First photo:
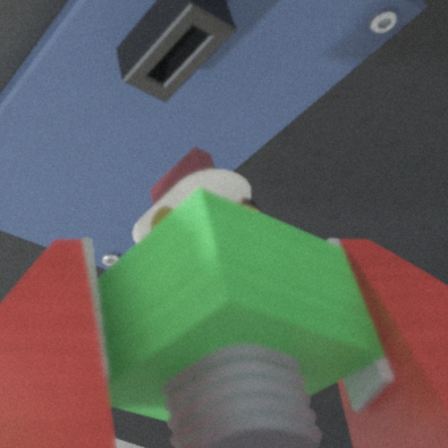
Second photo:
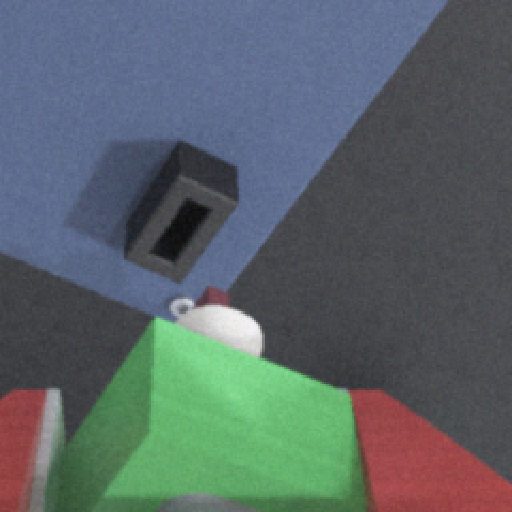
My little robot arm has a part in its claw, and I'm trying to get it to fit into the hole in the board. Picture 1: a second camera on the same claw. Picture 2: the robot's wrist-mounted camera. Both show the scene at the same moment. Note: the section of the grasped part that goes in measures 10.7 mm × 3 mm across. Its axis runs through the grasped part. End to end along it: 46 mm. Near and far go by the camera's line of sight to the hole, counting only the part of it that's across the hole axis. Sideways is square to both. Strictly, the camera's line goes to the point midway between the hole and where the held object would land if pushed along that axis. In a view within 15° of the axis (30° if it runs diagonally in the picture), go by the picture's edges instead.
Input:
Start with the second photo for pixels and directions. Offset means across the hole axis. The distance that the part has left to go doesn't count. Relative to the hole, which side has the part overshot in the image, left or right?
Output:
Right
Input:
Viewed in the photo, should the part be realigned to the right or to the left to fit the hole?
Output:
Left
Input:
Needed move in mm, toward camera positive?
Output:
-4.1 mm
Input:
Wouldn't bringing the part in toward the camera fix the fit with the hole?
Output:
No
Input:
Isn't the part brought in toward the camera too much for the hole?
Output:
Yes
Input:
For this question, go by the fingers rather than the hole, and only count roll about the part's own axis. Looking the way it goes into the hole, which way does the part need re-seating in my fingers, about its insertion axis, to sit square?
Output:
Counterclockwise
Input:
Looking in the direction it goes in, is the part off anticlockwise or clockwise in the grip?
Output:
clockwise
